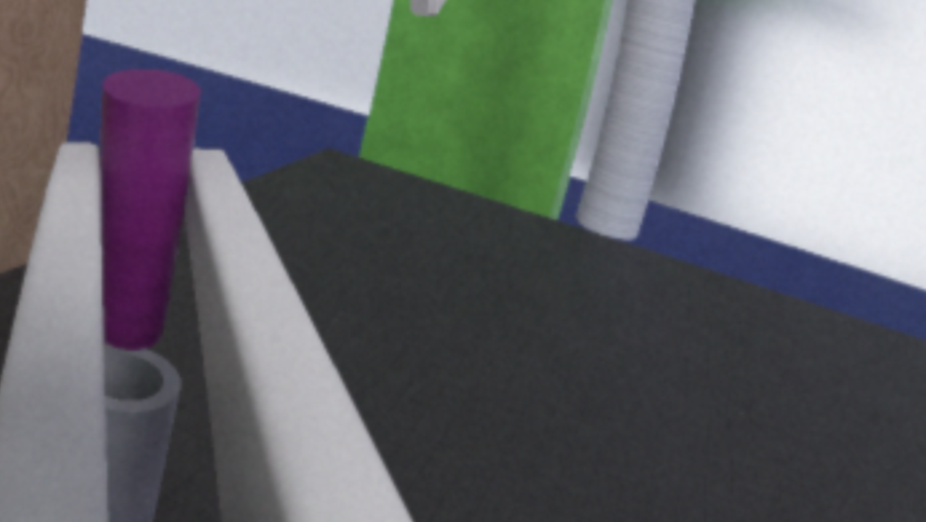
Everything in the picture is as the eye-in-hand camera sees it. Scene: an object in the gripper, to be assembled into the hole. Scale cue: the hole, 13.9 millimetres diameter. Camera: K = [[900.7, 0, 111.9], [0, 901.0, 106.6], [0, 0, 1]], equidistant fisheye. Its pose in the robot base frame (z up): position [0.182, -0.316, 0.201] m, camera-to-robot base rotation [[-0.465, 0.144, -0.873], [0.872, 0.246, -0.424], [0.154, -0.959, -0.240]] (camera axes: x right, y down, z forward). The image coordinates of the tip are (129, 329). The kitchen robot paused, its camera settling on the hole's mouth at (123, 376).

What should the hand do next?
Swing the object's tail end 3° right and 5° away from the camera, pivoting on its tip. Move the object 2.3 mm toward the camera. Then slide it straight in.
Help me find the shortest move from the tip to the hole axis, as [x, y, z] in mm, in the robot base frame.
[2.0, 1.1, -0.2]
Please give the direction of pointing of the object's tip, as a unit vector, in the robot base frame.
[-0.19, 0.00, -0.98]
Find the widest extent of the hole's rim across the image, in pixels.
80 px
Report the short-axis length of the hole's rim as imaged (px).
46 px
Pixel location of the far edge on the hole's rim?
(127, 354)
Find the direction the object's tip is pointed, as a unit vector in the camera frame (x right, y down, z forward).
[-0.06, 0.91, 0.40]
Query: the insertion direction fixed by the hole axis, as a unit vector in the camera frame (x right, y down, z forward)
[-0.12, 0.94, 0.32]
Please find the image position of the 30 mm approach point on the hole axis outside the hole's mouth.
(147, 223)
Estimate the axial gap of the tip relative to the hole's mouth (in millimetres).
8.3 mm
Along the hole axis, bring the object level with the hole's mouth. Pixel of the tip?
(123, 368)
